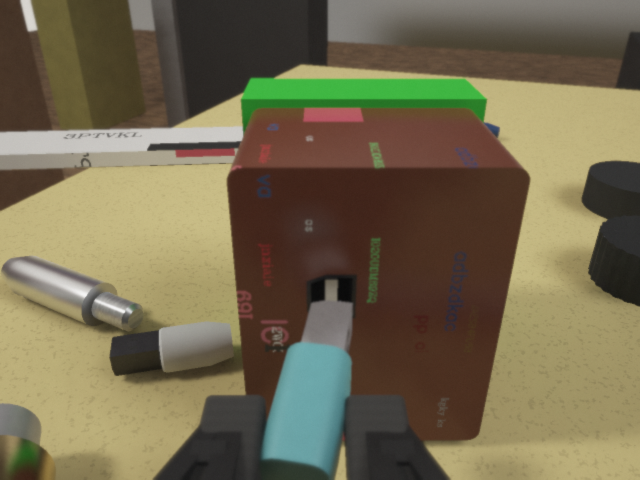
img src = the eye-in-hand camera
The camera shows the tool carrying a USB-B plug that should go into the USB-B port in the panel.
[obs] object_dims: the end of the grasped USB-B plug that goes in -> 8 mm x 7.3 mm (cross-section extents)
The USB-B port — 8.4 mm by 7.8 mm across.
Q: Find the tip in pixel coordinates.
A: (332, 315)
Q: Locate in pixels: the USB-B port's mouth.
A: (331, 296)
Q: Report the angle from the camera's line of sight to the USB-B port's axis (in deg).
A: 35
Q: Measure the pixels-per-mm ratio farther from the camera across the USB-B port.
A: 4.4
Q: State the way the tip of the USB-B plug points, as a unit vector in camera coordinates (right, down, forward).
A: [0.18, -0.63, 0.75]
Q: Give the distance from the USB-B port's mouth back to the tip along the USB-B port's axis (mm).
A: 4.5
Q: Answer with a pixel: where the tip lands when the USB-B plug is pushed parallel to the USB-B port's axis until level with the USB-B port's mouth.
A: (331, 300)
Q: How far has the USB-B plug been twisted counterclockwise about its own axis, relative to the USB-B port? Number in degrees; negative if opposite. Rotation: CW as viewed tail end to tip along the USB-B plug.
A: 0
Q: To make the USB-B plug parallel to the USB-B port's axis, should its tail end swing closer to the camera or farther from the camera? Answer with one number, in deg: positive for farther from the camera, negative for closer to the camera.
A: -11
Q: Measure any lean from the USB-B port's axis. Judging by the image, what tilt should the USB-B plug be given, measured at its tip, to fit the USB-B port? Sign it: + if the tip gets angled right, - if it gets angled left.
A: -11°
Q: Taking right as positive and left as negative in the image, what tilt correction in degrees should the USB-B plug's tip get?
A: -11°
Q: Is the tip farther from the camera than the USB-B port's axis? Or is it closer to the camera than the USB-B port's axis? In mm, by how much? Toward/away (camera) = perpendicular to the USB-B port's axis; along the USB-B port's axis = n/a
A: 0.9 mm farther
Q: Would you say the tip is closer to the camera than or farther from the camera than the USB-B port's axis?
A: Farther
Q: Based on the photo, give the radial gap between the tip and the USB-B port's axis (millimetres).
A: 0.9
